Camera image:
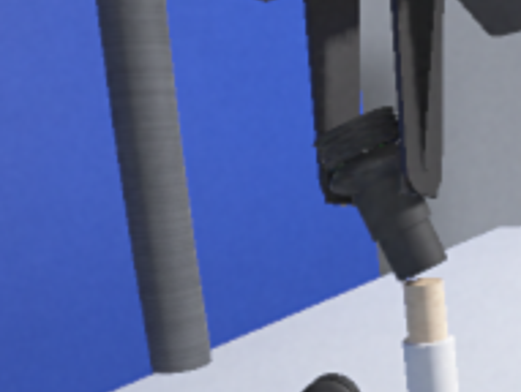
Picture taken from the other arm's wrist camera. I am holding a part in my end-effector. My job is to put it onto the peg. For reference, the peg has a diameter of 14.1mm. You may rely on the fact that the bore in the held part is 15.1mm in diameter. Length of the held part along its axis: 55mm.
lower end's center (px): (423, 270)
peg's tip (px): (422, 281)
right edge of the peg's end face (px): (442, 279)
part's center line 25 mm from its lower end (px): (391, 204)
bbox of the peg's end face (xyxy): [402, 277, 442, 285]
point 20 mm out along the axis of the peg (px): (417, 224)
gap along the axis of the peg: 0.0036 m
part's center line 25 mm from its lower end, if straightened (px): (416, 198)
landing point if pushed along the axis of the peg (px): (424, 280)
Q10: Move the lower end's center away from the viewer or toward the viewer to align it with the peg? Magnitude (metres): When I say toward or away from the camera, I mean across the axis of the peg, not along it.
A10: Hard to tell from this view: probably between 0.0130 m toward and 0.0080 m away. I'd look again from closer, or from another side.
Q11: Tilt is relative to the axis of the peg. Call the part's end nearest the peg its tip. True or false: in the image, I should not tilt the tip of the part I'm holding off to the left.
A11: False
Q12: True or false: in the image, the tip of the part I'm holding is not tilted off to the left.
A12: True
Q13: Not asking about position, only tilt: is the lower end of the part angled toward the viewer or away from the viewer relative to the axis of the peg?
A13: toward
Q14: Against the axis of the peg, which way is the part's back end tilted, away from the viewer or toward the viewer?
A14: away
